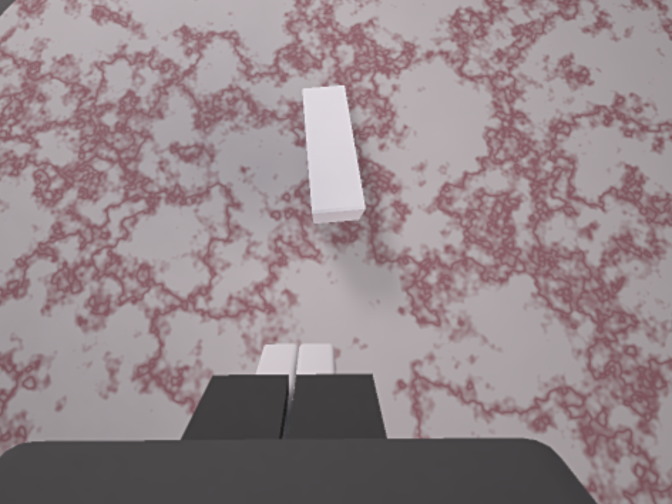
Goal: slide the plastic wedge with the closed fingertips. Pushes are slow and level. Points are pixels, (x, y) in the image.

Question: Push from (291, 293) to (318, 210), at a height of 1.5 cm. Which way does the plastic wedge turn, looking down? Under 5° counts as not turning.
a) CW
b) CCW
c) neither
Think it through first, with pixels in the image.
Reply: In the image, it goes mostly up.
The center of mass is at (331, 166).
The push's line passes through the center of mass.
Pushing up, through the center of mass, slides it with almost no turn.
Answer: c
